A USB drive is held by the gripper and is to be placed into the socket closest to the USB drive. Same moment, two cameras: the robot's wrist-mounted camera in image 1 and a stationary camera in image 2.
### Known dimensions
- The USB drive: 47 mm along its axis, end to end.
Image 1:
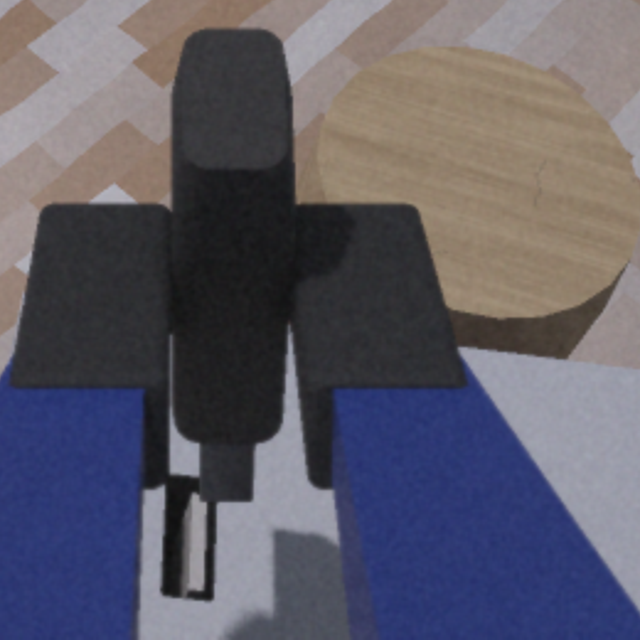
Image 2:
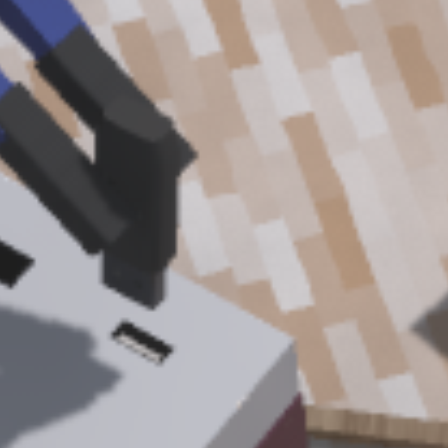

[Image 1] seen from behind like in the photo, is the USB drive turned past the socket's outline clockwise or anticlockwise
anticlockwise

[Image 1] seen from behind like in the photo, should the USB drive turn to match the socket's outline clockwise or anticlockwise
clockwise

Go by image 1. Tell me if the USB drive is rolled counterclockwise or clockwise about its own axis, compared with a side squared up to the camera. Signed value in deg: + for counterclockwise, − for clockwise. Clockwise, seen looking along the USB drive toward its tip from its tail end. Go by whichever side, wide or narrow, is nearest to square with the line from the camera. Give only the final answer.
2

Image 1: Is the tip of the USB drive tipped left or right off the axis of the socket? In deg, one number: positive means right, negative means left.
10
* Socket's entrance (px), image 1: (189, 536)
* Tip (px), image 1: (225, 440)
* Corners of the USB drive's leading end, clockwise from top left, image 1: (198, 379), (250, 379), (253, 503), (199, 503)
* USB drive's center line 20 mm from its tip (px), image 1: (228, 310)
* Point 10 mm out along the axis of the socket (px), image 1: (209, 483)
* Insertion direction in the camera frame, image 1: [-0.17, 0.62, 0.76]
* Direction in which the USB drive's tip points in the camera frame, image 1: [0.00, 0.64, 0.77]
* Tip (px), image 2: (133, 291)
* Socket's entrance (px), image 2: (141, 342)
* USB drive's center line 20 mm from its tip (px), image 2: (135, 219)
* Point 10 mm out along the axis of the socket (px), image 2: (137, 314)
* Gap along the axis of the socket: 18 mm
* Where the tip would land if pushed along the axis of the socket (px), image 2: (141, 342)
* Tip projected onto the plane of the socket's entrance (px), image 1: (189, 536)

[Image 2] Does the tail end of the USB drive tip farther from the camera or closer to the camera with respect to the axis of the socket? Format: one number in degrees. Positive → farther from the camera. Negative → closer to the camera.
7
